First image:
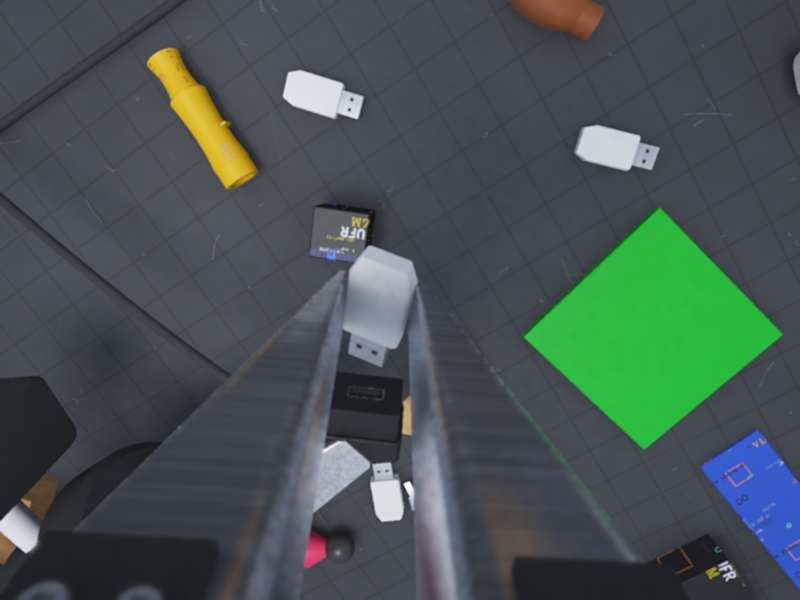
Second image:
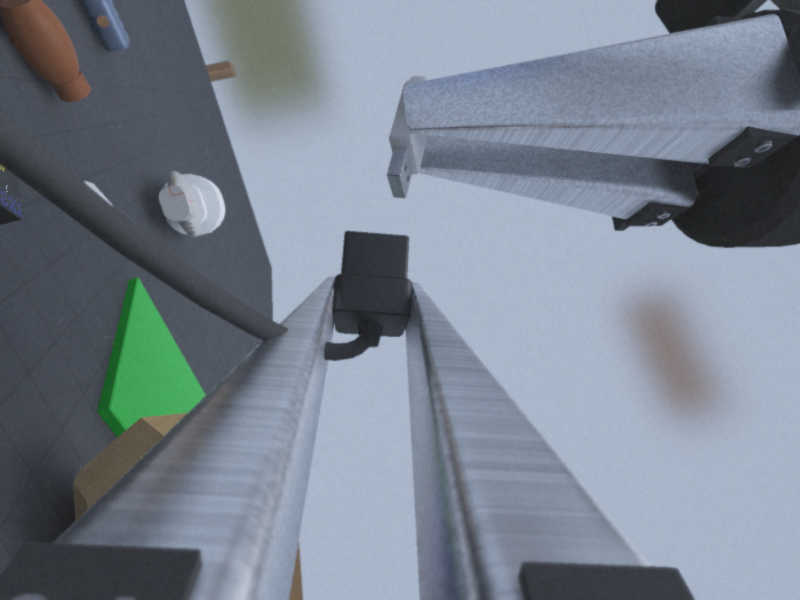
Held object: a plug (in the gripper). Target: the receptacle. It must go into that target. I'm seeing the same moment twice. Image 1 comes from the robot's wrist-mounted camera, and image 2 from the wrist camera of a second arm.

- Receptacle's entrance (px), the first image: [365, 392]
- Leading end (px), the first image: [367, 355]
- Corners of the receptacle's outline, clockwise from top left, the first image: [349, 386], [383, 390], [382, 399], [347, 395]
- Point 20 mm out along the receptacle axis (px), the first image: [368, 350]
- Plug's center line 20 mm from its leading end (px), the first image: [375, 313]
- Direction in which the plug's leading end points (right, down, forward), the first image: [-0.18, 0.70, 0.69]
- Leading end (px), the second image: [396, 187]
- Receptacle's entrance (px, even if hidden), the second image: [375, 249]
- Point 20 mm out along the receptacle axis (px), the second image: [379, 191]
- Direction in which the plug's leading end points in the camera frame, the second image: [-0.21, 0.90, -0.38]
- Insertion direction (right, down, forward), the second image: [-0.05, 0.96, -0.28]
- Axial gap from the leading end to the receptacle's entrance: 22.1 mm
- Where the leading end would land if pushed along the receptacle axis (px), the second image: [392, 251]
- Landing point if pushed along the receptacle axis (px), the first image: [363, 403]

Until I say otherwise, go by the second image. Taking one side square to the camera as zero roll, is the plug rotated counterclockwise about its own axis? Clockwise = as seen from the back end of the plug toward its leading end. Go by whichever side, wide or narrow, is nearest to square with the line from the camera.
No

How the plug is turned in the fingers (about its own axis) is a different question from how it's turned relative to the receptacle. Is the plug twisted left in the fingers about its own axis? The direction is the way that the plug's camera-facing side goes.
Yes

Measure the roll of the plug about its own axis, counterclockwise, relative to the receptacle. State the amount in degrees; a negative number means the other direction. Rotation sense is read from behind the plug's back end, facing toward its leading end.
-15

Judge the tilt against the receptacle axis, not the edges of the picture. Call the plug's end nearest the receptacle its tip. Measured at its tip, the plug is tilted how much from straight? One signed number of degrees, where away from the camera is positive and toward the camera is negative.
-6°

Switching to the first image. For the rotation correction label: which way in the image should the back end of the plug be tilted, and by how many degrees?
Left, 5°
